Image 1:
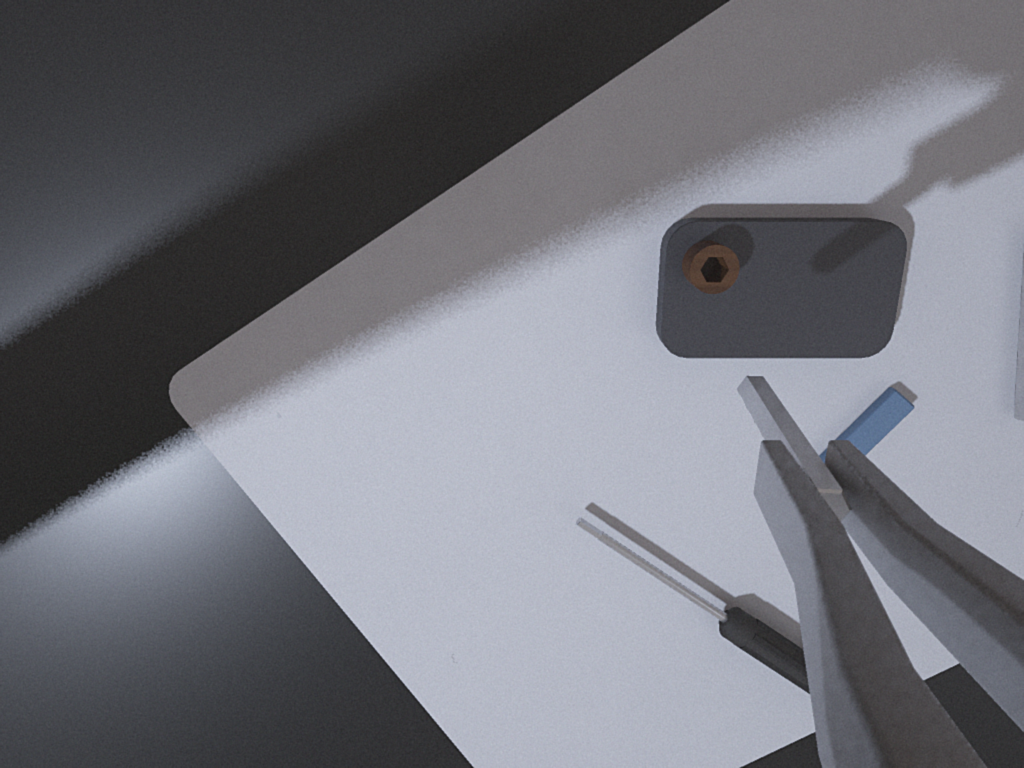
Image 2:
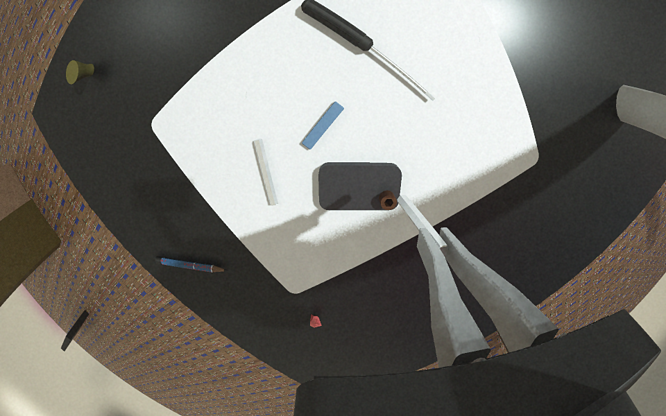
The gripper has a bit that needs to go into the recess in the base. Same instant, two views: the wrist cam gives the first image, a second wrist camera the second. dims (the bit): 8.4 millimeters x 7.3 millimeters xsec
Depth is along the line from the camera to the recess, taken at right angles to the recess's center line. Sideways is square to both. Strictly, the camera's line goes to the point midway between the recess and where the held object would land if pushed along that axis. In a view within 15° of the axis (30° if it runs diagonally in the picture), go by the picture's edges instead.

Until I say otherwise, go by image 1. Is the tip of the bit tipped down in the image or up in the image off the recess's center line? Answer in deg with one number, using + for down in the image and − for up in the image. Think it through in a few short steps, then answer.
Tip at (752, 388)
30 mm back along its center line: (780, 432)
If it were straight, that would be at (795, 432)
The difference has a component of 0.4 px down in the image
At about 4.28 px/mm, that's 0.4 / 4.28 = 0.1 mm
Its rear end leans asin(0.1 / 30) = 0° that way
=> 0
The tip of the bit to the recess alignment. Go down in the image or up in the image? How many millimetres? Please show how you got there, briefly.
Tip at (752, 388), recess at (714, 269)
Gap along the axis ≈ 43.4 mm
Pushed straight in, it lands at (709, 344)
Its miss has a component of 75.1 px down in the image
Scale that way ≈ 3.2 px/mm
Offset = 75.1 / 3.2 = 23.5 mm
=> Up, 23.5 mm
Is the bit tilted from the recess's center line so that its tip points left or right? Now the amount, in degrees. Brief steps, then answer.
Tip at (752, 388)
30 mm back along its center line: (780, 432)
If it were straight, that would be at (795, 432)
The difference has a component of 15.0 px left
At about 4.57 px/mm, that's 15.0 / 4.57 = 3.3 mm
Its rear end leans asin(3.3 / 30) = 6° that way, so its tip points right
=> Right, 6°
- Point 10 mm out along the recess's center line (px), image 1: (723, 275)
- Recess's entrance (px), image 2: (388, 202)
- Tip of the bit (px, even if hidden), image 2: (402, 199)
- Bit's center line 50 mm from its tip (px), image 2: (430, 236)
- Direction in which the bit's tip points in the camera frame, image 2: [-0.11, -0.44, 0.89]
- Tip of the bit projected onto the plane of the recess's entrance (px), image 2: (390, 178)
